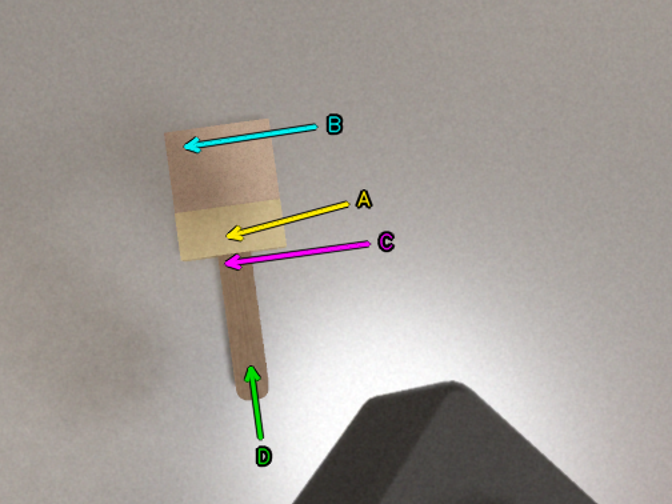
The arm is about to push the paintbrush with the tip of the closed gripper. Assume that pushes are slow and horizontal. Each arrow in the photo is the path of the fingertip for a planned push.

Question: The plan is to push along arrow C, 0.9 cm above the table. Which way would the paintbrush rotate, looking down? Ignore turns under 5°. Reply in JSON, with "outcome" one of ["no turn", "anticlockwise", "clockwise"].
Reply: {"outcome": "clockwise"}
